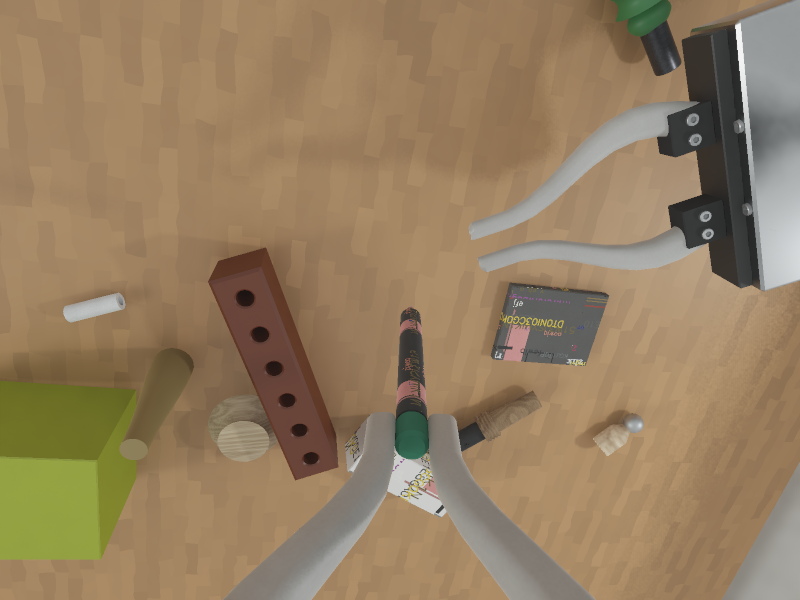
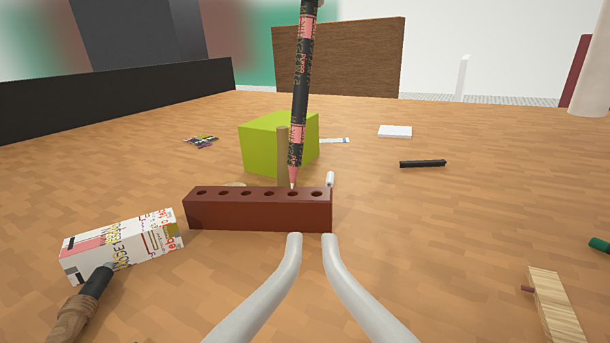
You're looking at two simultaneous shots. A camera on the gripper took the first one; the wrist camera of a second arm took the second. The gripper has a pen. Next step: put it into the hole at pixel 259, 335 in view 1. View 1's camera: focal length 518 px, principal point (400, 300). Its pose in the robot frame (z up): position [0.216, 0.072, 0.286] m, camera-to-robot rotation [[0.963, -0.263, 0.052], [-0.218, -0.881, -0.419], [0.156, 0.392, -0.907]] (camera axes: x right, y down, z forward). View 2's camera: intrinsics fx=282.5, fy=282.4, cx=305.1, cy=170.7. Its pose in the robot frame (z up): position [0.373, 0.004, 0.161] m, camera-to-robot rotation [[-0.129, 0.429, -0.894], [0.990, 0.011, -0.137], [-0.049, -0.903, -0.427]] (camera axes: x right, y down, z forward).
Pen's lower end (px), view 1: (410, 306)
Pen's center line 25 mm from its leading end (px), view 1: (410, 326)
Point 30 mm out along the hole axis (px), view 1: (254, 364)
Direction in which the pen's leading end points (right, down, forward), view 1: [0.02, -0.30, 0.95]
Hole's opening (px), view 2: (292, 193)
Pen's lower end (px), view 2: (291, 188)
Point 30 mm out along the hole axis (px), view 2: (290, 163)
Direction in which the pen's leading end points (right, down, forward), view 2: [-0.10, 0.95, 0.31]
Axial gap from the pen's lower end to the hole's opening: 48 mm
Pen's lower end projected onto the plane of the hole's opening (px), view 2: (296, 252)
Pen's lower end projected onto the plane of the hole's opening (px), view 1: (394, 269)

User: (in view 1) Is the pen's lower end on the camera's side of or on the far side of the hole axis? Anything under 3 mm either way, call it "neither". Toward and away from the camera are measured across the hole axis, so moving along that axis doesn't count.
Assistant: Camera's side

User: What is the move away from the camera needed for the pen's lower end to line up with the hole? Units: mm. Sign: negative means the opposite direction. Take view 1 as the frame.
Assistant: 32

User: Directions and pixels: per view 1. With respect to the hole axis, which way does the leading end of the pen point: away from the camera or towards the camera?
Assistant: Away

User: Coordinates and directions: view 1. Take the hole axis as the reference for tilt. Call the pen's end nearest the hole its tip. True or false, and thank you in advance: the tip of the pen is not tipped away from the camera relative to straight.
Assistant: False

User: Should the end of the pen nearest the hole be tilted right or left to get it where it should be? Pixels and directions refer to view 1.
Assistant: left
